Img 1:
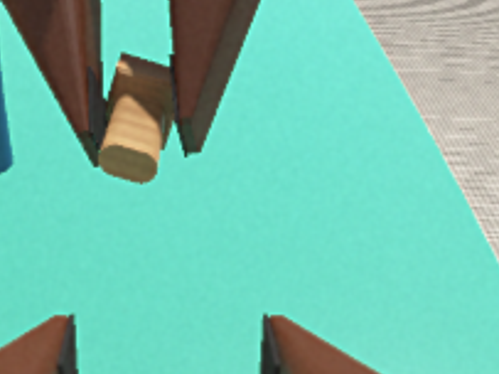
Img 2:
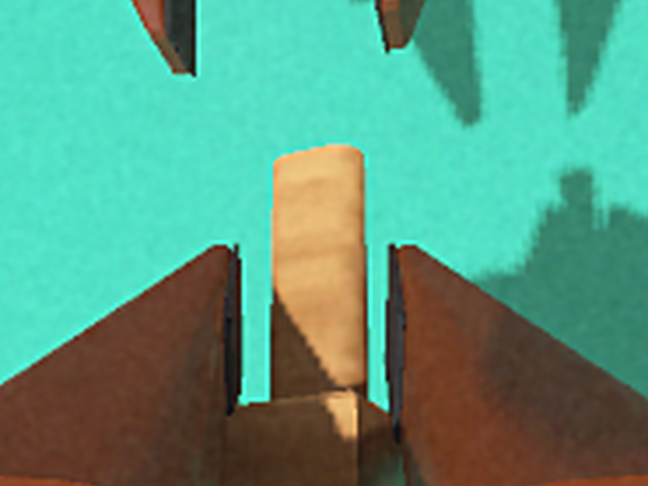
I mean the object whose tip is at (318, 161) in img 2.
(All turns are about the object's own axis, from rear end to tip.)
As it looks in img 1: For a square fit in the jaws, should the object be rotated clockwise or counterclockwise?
counterclockwise

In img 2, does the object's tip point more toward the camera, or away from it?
away

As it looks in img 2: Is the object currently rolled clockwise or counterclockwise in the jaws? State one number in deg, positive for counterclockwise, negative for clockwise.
26.3

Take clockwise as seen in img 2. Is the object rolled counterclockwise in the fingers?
yes
